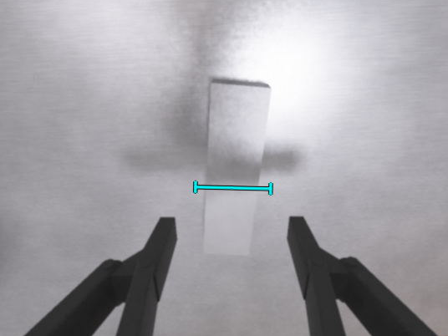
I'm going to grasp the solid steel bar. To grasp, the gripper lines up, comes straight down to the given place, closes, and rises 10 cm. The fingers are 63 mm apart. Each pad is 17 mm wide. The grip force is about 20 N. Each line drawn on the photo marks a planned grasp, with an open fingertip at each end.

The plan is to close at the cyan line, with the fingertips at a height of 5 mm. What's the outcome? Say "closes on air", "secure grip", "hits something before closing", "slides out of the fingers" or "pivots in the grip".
secure grip
